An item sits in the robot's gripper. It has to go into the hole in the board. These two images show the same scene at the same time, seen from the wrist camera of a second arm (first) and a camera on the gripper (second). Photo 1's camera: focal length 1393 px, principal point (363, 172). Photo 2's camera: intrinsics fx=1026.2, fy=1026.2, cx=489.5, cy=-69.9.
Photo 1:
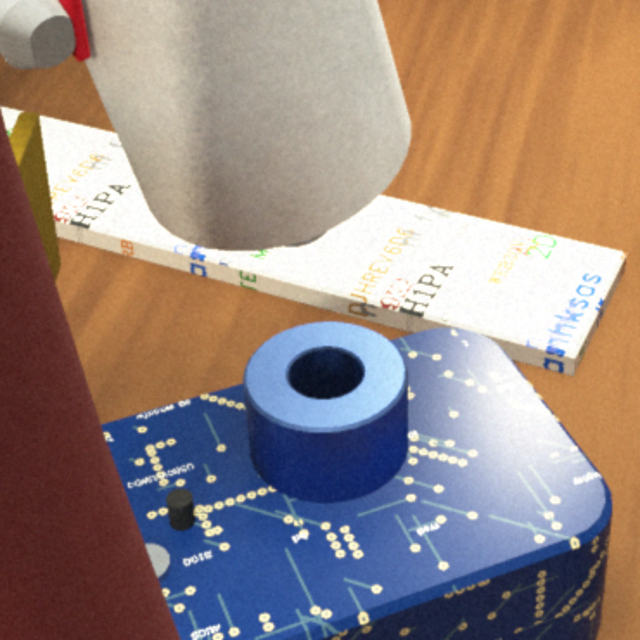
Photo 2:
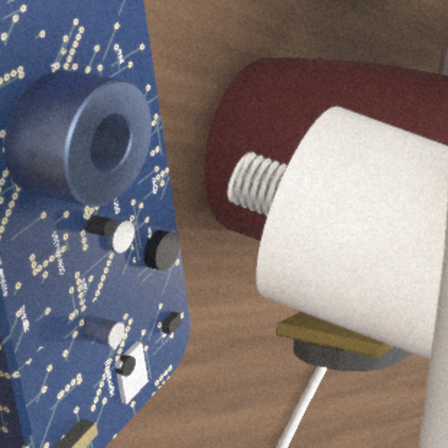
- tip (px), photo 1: (300, 223)
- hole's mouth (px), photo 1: (325, 372)
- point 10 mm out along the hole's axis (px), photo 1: (321, 306)
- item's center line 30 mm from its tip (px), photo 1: (223, 1)
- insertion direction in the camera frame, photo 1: [0.03, 0.84, 0.55]
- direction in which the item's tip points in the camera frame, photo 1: [0.22, 0.72, 0.65]
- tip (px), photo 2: (240, 176)
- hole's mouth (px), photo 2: (112, 142)
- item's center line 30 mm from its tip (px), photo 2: (426, 245)
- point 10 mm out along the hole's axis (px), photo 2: (165, 152)
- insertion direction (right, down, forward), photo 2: [-0.94, -0.08, 0.34]
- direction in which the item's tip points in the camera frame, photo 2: [-0.94, -0.28, 0.19]
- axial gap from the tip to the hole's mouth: 23 mm
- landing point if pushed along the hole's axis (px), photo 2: (116, 152)
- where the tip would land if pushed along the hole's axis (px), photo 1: (310, 380)
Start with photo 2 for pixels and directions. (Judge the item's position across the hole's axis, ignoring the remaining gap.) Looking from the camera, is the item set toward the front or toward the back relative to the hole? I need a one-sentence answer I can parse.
It is set toward the back.
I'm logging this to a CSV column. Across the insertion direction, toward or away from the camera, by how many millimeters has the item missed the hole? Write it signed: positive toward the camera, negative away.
-2
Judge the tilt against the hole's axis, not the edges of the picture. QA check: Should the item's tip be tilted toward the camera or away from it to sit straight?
The tip should be tilted 11.2° away from the camera.
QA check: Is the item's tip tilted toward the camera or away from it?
The tip is tilted 11.2° toward the camera.
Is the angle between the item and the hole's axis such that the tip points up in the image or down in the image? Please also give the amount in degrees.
up, 8.7°
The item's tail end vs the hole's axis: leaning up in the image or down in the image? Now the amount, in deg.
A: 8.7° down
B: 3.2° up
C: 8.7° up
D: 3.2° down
A
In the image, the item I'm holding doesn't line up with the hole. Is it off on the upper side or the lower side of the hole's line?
lower
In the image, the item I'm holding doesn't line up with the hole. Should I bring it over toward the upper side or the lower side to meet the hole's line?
upper
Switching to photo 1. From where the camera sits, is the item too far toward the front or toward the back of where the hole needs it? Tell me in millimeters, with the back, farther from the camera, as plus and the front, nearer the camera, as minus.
-1 mm
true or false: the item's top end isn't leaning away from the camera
true
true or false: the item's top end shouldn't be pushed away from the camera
false
